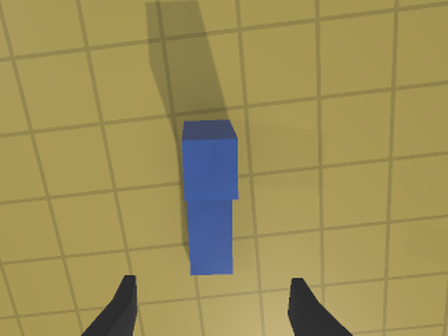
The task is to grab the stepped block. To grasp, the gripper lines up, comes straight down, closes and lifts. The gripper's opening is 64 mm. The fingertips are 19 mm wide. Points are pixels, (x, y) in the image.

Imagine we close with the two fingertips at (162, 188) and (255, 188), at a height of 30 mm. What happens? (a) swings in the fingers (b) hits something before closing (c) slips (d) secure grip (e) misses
d
